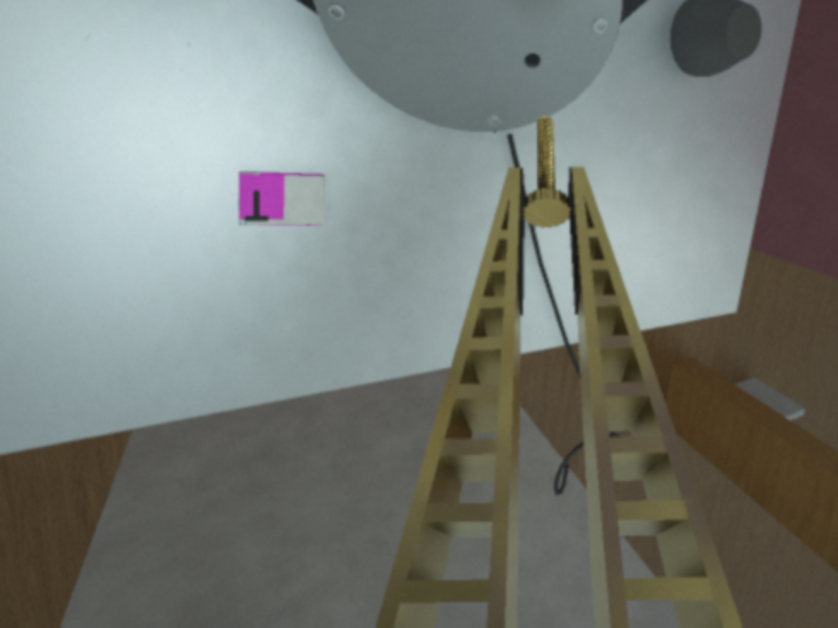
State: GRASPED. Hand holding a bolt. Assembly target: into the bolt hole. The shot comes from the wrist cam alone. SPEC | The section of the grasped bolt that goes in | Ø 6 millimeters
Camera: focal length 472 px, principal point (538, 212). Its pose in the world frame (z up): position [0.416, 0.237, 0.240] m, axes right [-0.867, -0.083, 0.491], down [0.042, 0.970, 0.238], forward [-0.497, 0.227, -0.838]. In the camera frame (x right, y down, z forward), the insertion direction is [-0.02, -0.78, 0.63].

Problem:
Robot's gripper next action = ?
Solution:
Move the bolt 0.41 cm left and 0.14 cm away from the camera. Then slide it straight in.

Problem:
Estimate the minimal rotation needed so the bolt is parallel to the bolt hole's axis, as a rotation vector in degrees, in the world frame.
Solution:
[1, 0, 0]

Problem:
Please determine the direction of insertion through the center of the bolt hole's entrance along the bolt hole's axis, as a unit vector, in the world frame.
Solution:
[-0.33, -0.61, -0.72]
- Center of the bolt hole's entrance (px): (532, 60)
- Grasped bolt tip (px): (544, 122)
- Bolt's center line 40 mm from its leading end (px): (547, 211)
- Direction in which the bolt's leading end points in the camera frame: [-0.01, -0.78, 0.62]
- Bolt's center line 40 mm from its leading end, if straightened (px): (548, 210)
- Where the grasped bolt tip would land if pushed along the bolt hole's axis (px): (542, 57)
